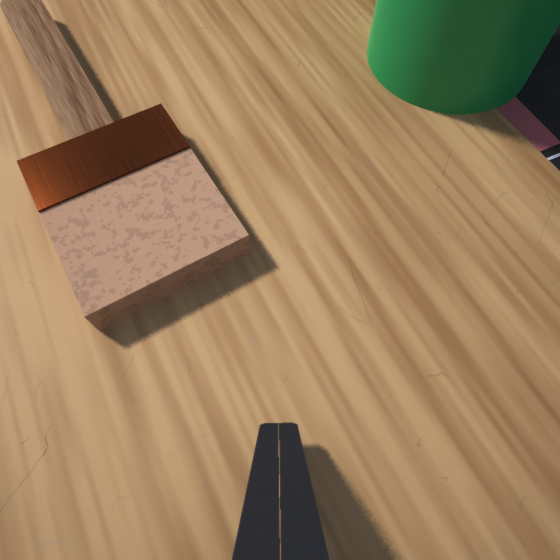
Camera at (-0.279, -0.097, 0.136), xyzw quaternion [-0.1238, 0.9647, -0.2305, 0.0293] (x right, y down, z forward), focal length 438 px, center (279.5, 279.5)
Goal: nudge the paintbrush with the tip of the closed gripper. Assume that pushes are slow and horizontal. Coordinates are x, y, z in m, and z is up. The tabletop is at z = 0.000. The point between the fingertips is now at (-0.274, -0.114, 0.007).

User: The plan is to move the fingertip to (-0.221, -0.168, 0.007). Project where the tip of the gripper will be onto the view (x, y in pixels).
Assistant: (170, 232)

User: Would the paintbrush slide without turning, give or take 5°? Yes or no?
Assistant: Yes

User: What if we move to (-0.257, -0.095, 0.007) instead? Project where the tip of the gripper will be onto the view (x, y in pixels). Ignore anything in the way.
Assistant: (197, 486)

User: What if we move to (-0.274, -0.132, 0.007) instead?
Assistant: (293, 369)

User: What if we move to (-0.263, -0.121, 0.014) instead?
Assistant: (246, 390)

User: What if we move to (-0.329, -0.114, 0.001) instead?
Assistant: (467, 484)
